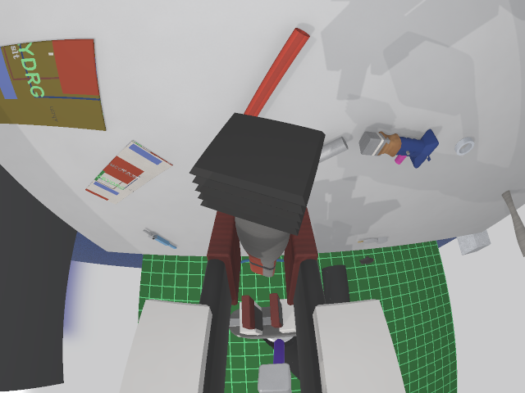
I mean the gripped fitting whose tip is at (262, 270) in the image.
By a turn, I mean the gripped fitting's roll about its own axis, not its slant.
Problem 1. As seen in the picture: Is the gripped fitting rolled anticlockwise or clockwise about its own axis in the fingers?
clockwise
